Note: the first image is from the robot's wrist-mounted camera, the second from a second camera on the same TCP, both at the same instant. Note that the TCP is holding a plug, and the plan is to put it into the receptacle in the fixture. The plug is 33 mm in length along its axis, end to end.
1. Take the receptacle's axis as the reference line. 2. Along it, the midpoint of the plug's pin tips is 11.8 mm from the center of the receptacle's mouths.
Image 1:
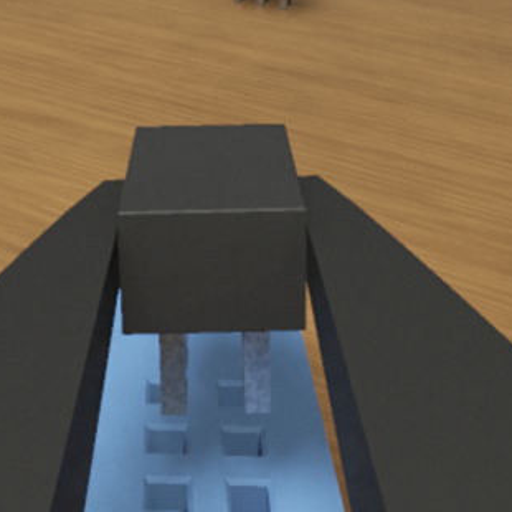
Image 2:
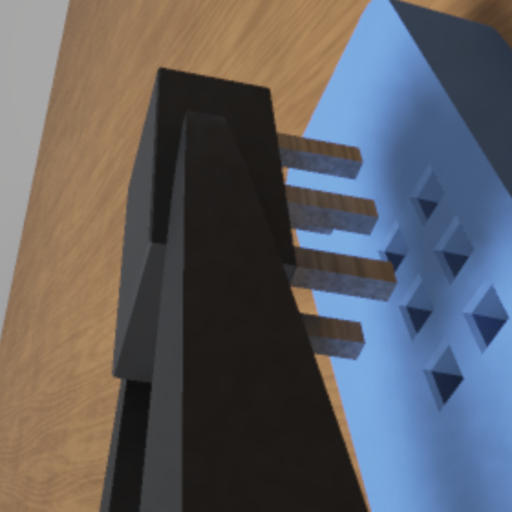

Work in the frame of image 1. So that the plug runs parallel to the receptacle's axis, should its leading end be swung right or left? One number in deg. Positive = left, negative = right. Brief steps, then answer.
Leading end at [214, 362]
30 mm back along its center line: [211, 180]
If it were straight, that would be at [231, 186]
The difference has a component of 20.8 px left
At about 6.69 px/mm, that's 20.8 / 6.69 = 3.1 mm
Its rear end leans asin(3.1 / 30) = 6° that way, so its leading end points right
Answer: 6
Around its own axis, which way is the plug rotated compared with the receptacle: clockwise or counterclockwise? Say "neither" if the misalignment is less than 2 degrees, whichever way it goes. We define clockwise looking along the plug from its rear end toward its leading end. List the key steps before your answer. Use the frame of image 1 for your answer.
Across its leading end, its midline runs from [164, 363] to [264, 361]
Matched to the receptacle, that would run from [164, 365] to [264, 360]
So it's rolled about 3° clockwise
Answer: Clockwise
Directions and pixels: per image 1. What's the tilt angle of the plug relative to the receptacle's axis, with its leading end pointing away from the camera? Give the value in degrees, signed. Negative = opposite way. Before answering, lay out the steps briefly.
If it were straight, the plug would be seen about 56° from end-on
It's seen about 60° from end-on
Its rear end leans 60 - 56 = 4° farther from the camera, so its leading end points closer to the camera
Answer: -4
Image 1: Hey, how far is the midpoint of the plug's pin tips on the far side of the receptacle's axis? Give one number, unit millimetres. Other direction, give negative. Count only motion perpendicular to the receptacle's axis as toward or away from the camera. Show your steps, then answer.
Image 1: leading end at [214, 362], receptacle at [205, 439]
Image 2: leading end at [357, 247], receptacle at [433, 279]
Let g be the gap along the axis, d the offset away from image 1's camera, and s the offset to the right in image 1
s ≈ 0.2 mm
In image 1 it looks 11.2 mm out along the axis: 0.79 g + 0.61 d = 11.2
In image 2 it looks -2.3 mm across the axis (down is positive): -0.73 d - 0.69 s = -2.3
Solving: g = 11.9 mm, d = 3.0 mm
Answer: 3.0
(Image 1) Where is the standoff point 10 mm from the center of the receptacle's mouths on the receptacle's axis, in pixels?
[211, 383]
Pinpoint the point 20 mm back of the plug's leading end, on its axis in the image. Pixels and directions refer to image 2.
[225, 225]
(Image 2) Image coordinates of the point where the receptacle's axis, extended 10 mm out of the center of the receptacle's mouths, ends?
[372, 266]
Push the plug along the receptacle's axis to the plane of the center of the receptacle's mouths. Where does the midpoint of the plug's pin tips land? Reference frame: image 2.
[429, 262]
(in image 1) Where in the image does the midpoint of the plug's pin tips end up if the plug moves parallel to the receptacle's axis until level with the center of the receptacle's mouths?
[208, 427]
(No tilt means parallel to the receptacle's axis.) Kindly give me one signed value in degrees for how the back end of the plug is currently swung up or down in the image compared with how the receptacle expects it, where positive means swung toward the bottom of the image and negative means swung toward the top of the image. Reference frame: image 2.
+2°
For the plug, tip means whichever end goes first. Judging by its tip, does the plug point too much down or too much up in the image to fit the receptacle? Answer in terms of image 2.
up
